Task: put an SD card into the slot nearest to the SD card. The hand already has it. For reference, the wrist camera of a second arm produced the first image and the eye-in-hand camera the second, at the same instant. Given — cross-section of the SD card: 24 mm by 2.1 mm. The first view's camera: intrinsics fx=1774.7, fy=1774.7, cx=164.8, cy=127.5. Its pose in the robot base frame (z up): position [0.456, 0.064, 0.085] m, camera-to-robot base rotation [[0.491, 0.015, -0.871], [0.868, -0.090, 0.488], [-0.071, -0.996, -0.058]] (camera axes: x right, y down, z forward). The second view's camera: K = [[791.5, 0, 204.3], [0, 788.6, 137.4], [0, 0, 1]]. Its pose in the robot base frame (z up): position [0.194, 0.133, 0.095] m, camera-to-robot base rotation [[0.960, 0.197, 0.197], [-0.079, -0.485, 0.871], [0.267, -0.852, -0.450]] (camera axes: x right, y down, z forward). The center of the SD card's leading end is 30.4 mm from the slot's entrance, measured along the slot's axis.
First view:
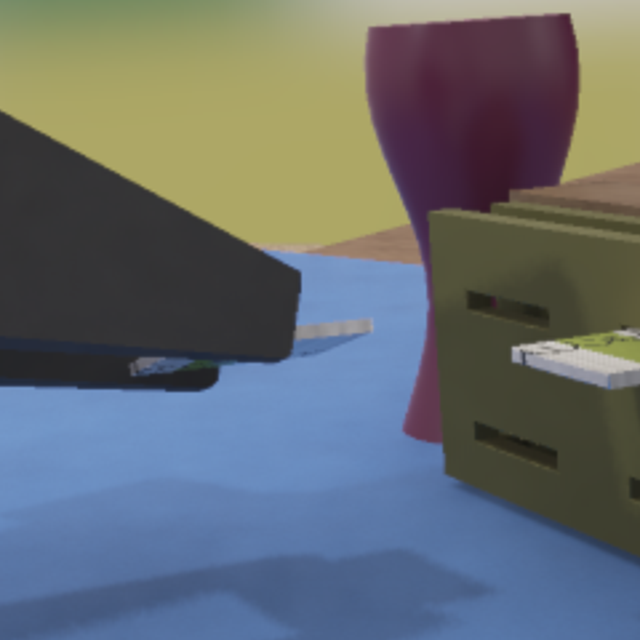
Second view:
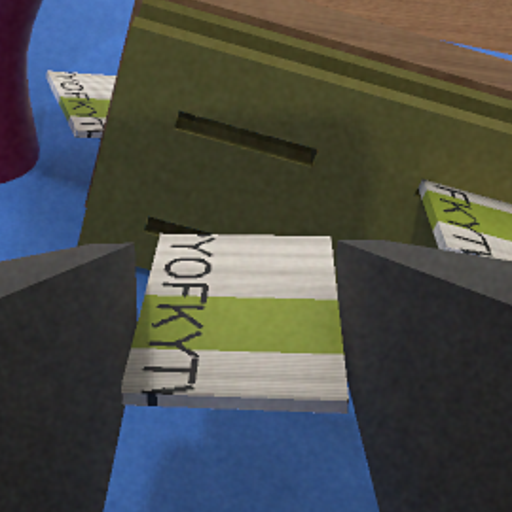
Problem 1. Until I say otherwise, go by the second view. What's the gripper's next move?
Twist the SD card 17.6° clockwise, as seen from its tail end. Move the SD card 0.8 mm to the near side. Then guide it straight in.
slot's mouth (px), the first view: (505, 309)
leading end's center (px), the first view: (342, 337)
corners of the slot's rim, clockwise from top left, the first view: (466, 291), (547, 309), (548, 330), (467, 310)
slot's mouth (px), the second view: (246, 139)
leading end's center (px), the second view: (245, 240)
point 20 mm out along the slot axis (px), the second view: (243, 198)
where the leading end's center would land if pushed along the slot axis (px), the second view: (249, 143)
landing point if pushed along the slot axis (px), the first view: (508, 314)
